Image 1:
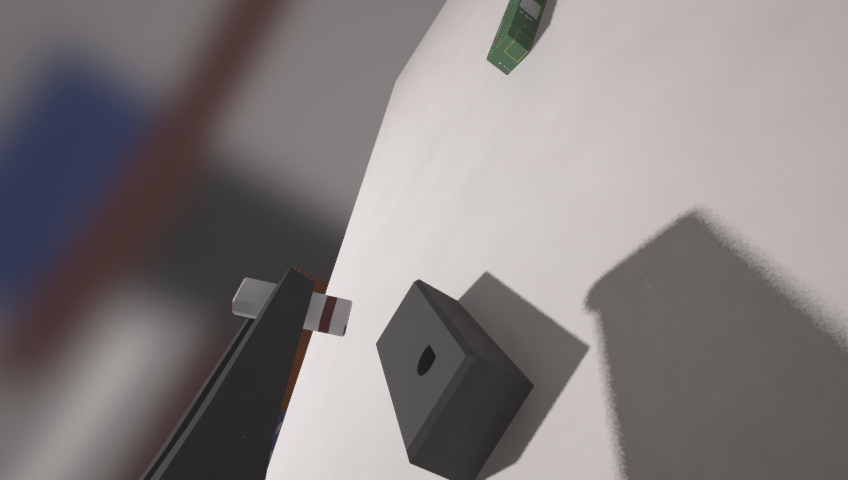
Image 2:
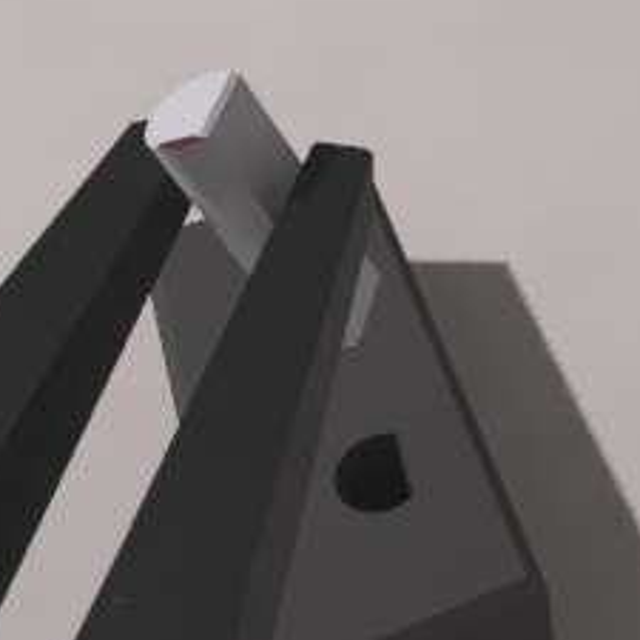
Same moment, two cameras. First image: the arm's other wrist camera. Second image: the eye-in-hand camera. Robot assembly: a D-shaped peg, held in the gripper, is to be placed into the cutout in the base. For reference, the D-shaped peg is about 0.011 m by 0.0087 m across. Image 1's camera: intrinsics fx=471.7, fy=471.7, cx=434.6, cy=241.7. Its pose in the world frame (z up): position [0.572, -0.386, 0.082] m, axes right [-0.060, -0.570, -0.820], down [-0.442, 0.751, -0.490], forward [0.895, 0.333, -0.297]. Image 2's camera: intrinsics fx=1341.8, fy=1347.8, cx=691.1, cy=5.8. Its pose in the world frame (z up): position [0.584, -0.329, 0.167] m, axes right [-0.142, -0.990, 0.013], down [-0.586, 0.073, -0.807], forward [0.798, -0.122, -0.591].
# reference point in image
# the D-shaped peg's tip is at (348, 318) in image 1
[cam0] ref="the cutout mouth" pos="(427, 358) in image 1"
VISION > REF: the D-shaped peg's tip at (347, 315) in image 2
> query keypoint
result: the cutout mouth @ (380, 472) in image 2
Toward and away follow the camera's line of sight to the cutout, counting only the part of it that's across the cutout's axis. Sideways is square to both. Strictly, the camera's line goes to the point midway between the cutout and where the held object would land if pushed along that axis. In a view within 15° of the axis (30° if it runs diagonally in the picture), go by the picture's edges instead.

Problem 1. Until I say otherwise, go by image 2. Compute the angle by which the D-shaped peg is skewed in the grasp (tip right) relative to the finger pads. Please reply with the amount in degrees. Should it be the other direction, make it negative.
25
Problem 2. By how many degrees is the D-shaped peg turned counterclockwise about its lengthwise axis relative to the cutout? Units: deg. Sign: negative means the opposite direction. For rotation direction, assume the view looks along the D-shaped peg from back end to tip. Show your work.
Across its tip, its midline runs from (318, 320) to (377, 309)
Matched to the cutout, that would run from (317, 333) to (377, 297)
So it's rolled about 30° clockwise
=> -30
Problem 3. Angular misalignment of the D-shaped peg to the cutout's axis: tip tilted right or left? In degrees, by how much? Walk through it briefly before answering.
Tip at (347, 315)
30 mm back along its center line: (205, 121)
If it were straight, that would be at (305, 109)
The difference has a component of 101.1 px left
At about 10.7 px/mm, that's 101.1 / 10.7 = 9.4 mm
Its back end leans asin(9.4 / 30) = 18° that way, so its tip points right
=> 18 deg right
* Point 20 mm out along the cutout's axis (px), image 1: (372, 331)
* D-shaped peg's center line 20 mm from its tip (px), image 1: (281, 304)
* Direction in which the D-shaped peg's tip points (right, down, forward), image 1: [0.96, 0.23, 0.13]
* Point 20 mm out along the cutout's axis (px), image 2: (359, 366)
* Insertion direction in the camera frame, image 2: [-0.01, 0.81, 0.59]
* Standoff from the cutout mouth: 28.0 mm
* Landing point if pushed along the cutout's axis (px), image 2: (378, 467)
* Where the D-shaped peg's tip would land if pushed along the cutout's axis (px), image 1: (426, 358)
